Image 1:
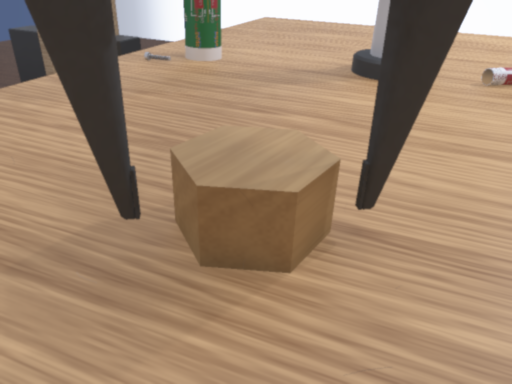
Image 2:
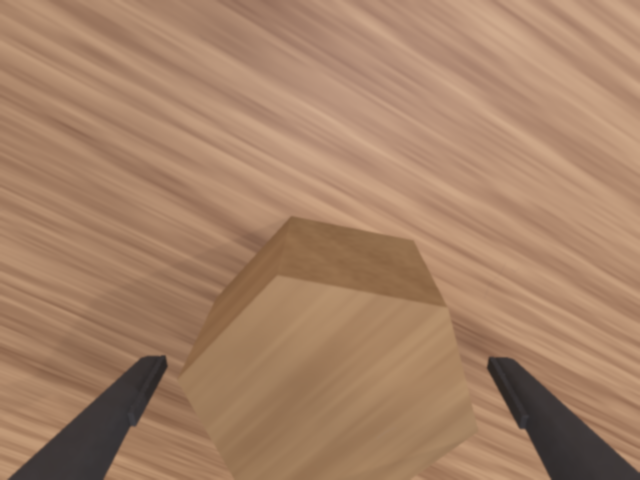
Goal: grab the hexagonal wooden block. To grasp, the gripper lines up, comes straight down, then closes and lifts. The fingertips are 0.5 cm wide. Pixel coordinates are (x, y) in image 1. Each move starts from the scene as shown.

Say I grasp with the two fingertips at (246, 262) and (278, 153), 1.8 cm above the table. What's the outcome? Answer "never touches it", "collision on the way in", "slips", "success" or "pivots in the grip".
success

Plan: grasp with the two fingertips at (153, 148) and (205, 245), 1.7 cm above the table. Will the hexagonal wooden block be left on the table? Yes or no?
Yes

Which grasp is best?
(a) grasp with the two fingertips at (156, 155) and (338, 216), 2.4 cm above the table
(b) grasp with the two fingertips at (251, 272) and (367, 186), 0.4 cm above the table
(a)
